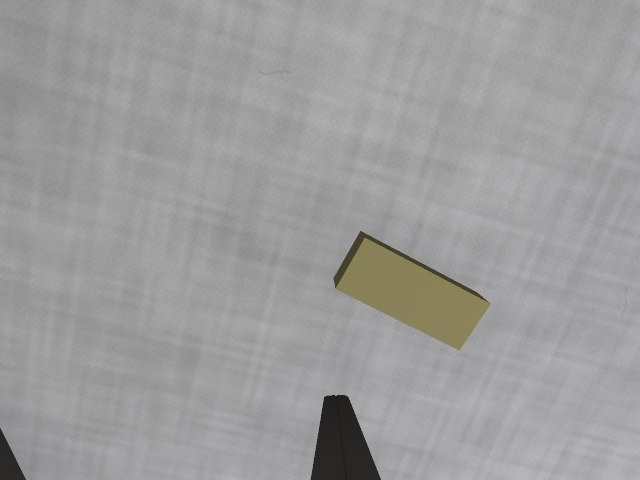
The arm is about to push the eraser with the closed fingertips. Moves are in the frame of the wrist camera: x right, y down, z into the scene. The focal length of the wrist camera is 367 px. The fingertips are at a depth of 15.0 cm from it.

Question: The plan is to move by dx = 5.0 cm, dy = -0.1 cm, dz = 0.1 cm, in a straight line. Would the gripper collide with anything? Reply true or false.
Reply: false
